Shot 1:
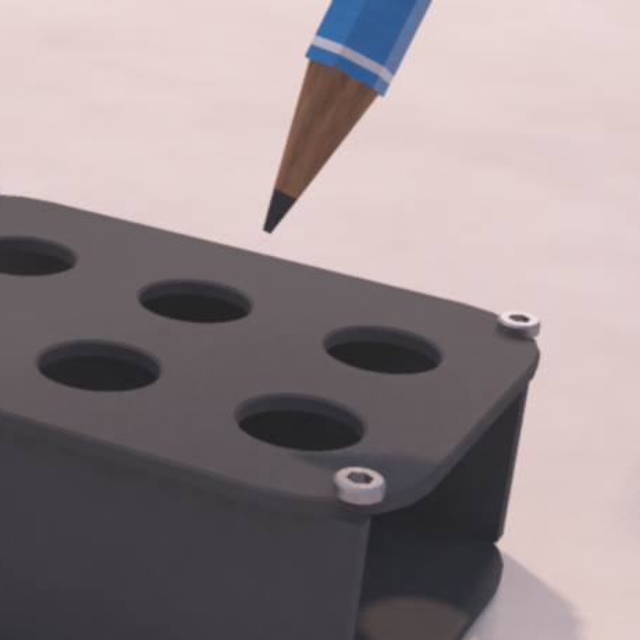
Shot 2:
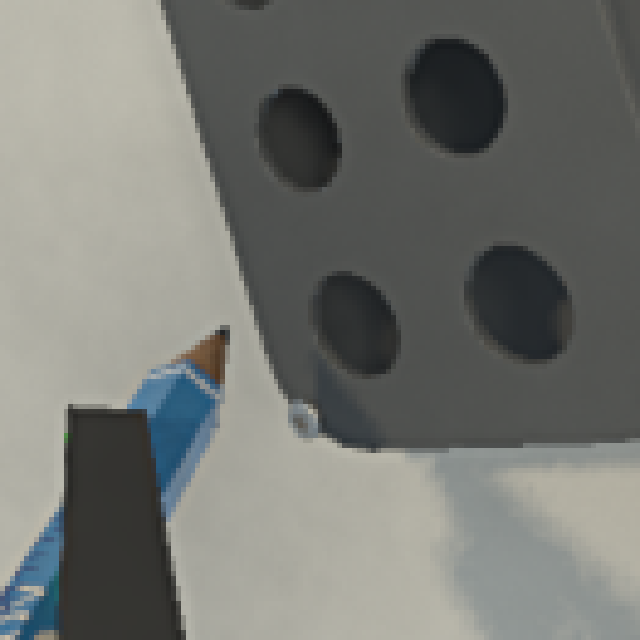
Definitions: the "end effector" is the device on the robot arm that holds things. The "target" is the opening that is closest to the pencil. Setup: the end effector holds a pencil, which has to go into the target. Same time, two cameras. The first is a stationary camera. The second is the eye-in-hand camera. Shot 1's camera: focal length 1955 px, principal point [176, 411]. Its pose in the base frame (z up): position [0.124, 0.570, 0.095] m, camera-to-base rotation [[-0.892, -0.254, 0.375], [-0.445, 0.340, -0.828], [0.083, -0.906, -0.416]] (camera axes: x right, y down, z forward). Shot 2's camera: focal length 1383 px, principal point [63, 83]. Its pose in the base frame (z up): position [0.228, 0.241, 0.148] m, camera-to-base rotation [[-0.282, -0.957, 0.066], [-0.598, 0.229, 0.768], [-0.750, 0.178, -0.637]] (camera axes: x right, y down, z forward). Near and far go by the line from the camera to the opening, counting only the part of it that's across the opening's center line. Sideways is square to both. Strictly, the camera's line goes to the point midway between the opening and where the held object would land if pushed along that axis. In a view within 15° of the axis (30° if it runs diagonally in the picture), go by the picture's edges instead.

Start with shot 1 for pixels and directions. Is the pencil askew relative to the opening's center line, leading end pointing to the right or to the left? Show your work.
Leading end at [266, 232]
20 mm back along its center line: [346, 72]
If it were straight, that would be at [285, 59]
The difference has a component of 62.5 px to the right
At about 9.04 px/mm, that's 62.5 / 9.04 = 6.9 mm
Its rear end leans asin(6.9 / 20) = 20° that way, so its leading end points to the left
So: left

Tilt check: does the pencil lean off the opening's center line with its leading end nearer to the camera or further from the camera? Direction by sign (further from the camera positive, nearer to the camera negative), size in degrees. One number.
-19

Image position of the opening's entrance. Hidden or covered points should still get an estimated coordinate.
[300, 421]

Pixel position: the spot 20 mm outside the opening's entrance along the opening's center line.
[320, 261]

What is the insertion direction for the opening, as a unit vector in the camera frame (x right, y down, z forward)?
[-0.08, 0.91, 0.42]

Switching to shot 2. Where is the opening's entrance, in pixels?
[352, 326]

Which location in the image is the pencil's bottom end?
[226, 329]

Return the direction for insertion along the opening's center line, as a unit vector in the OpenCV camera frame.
[0.75, -0.18, 0.64]

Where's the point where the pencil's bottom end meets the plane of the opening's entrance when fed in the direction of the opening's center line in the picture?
[332, 282]

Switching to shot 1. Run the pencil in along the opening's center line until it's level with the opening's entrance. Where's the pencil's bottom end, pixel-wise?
[247, 410]

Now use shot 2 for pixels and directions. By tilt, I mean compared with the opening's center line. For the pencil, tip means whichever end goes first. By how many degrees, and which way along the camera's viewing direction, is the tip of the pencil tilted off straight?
22° away from the camera

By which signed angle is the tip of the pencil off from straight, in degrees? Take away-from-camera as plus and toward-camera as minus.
+22°
